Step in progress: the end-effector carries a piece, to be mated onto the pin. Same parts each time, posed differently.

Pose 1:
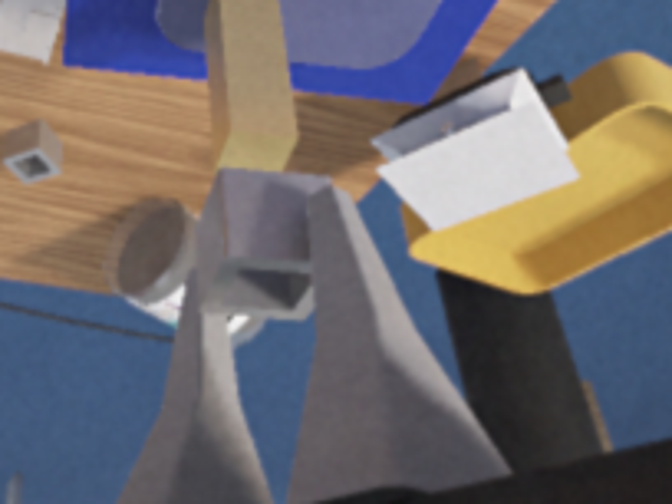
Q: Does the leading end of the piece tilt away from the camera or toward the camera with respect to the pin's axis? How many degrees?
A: Toward, 0.3 degrees

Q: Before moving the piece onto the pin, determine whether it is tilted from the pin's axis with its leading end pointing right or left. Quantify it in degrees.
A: Right, 0.1 degrees

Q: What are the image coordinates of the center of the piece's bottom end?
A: (259, 204)

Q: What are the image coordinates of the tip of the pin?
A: (254, 156)

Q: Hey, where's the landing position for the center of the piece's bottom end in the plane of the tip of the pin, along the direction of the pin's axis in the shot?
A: (254, 156)

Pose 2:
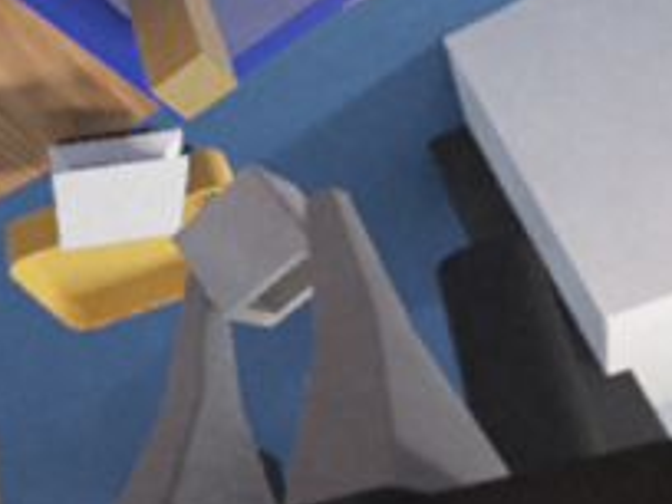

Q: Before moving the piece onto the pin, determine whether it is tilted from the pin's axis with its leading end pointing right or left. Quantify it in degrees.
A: Left, 16.5 degrees

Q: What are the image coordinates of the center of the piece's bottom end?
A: (234, 211)

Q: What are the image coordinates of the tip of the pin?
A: (194, 88)

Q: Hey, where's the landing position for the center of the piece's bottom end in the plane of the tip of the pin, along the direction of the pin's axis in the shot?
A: (199, 100)

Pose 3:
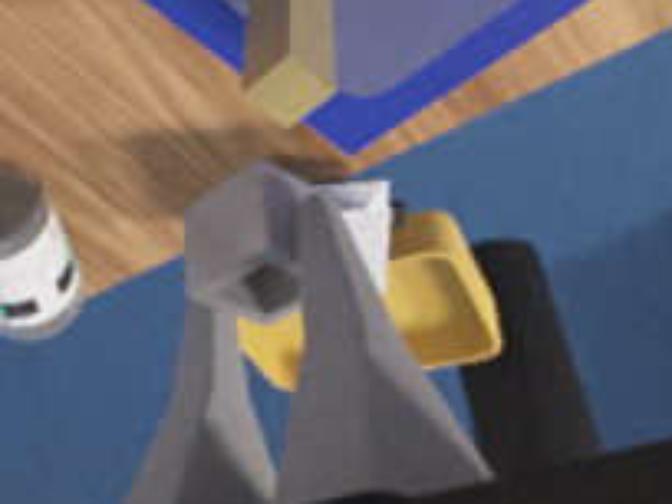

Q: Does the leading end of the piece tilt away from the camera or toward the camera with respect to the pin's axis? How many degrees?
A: Toward, 7.1 degrees

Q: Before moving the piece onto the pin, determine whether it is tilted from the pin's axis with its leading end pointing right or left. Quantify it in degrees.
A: Left, 6.5 degrees

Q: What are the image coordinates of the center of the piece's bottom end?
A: (258, 204)

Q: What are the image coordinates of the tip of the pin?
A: (287, 94)

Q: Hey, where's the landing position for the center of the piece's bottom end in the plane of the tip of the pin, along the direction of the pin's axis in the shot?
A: (262, 114)

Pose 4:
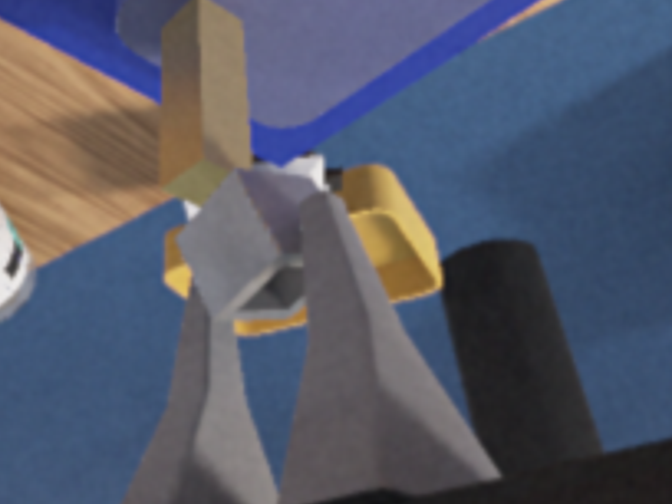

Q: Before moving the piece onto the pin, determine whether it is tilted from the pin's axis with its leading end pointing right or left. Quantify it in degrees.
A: Left, 21.0 degrees

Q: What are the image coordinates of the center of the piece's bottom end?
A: (242, 207)

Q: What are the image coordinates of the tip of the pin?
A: (206, 186)

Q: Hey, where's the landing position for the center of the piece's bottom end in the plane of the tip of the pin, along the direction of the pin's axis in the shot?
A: (240, 172)

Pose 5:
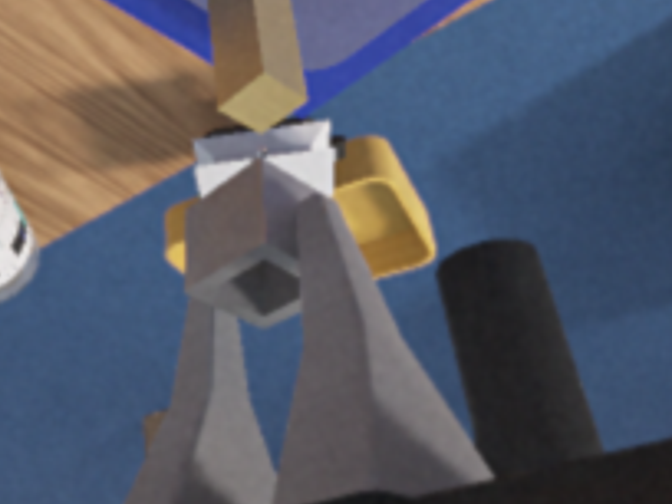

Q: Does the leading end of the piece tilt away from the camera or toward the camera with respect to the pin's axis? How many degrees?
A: Away, 3.6 degrees

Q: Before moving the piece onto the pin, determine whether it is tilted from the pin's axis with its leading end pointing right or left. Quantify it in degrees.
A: Right, 3.2 degrees

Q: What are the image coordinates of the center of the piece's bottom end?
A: (259, 205)

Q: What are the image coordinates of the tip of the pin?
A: (262, 104)

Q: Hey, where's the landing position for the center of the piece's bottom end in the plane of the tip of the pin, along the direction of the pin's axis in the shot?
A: (246, 98)
